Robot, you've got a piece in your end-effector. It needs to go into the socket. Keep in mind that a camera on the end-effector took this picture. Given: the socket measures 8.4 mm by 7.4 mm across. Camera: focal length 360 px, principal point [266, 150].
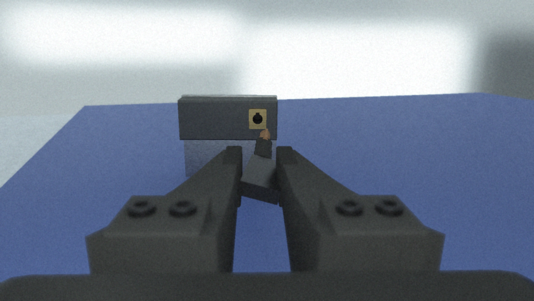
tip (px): [265, 134]
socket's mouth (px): [257, 119]
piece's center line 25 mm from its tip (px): [263, 146]
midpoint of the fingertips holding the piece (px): [259, 165]
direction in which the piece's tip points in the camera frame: [0.02, -0.30, 0.95]
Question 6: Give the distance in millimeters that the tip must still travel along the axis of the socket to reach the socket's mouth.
Can't tell exactly from nearly end-on: roughly 27 to 55 mm. A look from the side would help.
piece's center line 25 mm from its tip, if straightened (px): [266, 145]
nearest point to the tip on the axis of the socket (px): [258, 131]
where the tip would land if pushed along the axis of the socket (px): [263, 122]
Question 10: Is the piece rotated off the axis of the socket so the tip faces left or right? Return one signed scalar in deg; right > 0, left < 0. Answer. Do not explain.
+3.3
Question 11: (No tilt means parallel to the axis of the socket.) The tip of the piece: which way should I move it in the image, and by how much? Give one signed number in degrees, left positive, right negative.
3.3°
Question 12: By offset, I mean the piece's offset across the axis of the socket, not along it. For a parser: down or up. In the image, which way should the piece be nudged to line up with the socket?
up
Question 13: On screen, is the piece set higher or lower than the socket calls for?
lower
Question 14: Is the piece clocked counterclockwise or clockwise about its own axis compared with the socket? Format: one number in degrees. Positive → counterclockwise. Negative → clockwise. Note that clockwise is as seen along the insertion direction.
-14.8
